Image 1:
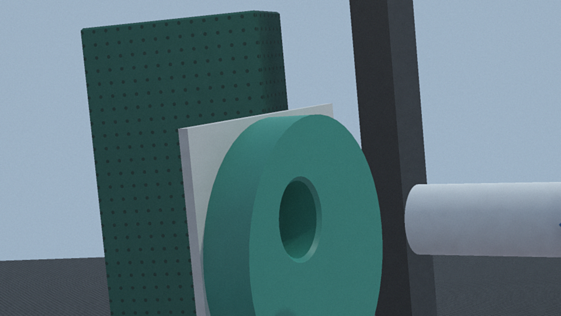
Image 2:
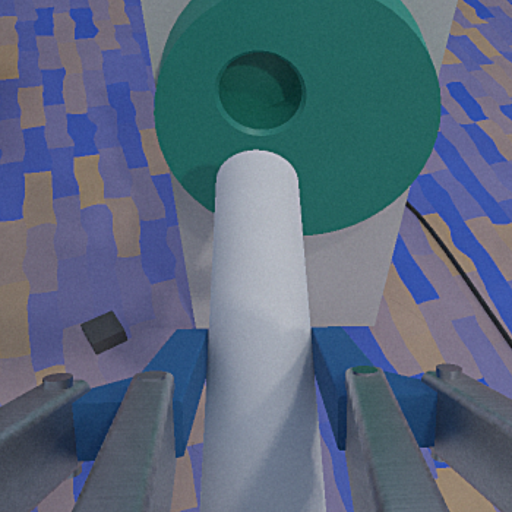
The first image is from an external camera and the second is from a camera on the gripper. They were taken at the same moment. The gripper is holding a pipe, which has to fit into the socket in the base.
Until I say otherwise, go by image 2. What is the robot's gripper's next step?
It's lined up and straight, so push it straight in.
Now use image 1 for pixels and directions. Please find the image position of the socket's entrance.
(301, 219)
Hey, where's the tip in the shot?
(419, 219)
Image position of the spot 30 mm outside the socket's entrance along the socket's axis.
(369, 219)
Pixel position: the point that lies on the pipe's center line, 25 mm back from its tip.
(483, 219)
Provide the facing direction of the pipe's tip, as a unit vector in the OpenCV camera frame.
[-0.86, 0.03, 0.51]
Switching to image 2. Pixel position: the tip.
(257, 184)
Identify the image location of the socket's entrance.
(260, 95)
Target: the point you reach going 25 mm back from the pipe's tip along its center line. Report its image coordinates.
(258, 240)
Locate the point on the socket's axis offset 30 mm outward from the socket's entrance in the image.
(261, 144)
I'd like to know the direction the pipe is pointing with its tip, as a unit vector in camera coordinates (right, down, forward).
[-0.08, -0.80, 0.60]
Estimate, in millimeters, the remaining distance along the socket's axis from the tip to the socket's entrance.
51 mm
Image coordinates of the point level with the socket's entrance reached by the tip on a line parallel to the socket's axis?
(256, 94)
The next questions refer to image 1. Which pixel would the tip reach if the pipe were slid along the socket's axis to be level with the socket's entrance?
(299, 219)
